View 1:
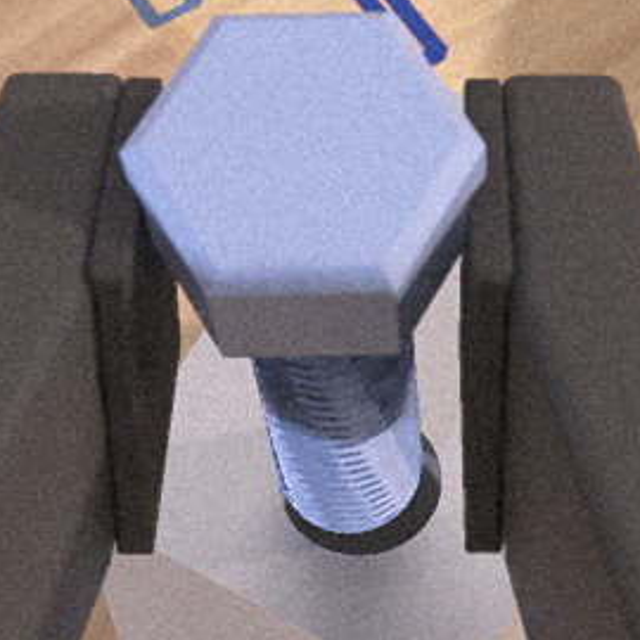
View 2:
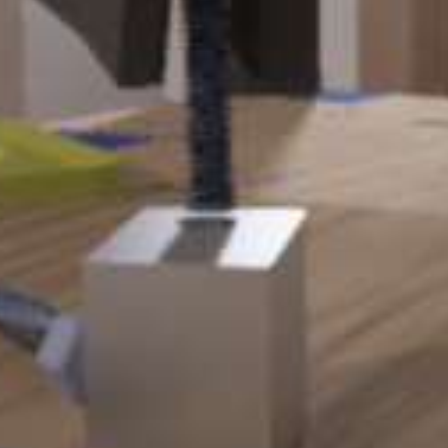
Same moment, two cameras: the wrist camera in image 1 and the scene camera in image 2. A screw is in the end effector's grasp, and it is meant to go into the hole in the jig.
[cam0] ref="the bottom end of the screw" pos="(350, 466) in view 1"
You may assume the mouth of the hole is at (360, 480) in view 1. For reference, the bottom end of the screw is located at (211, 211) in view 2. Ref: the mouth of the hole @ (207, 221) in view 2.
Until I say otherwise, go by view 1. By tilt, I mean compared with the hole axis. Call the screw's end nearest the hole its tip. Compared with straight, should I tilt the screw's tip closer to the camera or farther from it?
Closer to the camera.
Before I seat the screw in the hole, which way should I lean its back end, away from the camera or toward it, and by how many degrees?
Away from the camera, by 7.0 degrees.
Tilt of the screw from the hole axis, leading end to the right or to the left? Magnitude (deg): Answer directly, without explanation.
1.5 degrees right
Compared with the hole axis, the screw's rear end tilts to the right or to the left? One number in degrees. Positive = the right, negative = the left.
-1.5
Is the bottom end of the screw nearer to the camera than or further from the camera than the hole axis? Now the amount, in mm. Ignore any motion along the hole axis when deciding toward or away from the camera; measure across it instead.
0.3 mm further
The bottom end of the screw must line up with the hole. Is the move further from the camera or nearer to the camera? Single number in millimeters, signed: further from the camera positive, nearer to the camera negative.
-0.3
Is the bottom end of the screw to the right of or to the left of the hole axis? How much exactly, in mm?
0.8 mm left
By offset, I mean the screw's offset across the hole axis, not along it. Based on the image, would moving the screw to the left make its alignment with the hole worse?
Yes
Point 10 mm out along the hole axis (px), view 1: (357, 423)
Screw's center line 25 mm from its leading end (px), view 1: (332, 349)
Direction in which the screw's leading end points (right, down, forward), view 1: [0.00, 0.43, 0.90]
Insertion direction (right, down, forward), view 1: [-0.01, 0.54, 0.84]
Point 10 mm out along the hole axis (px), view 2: (207, 174)
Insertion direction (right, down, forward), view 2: [0.01, 1.00, 0.10]
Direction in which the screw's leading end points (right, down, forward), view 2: [0.04, 1.00, -0.02]
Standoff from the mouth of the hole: 2.1 mm
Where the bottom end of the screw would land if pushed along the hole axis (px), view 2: (211, 221)
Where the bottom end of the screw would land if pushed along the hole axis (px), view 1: (351, 477)
